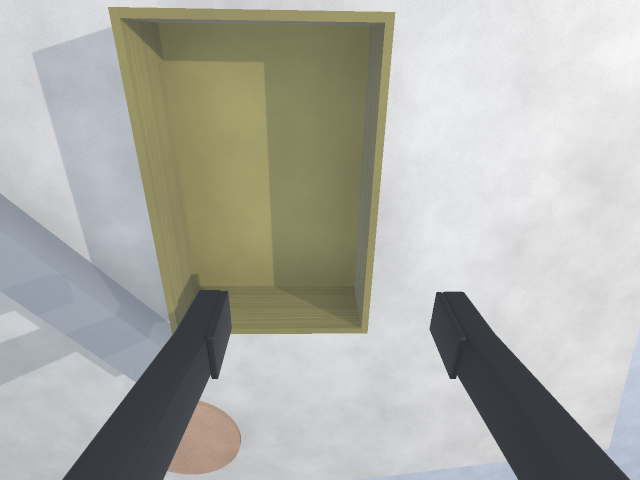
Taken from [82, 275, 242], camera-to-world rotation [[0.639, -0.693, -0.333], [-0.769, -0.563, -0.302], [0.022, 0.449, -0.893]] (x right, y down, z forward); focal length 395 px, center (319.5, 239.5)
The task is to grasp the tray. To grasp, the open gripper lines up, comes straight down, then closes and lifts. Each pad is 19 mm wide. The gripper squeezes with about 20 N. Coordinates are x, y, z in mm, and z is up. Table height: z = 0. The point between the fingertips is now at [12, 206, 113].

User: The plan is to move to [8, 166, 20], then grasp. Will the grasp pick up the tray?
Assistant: Yes.

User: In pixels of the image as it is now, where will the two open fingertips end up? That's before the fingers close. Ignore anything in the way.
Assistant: [305, 258] and [431, 259]
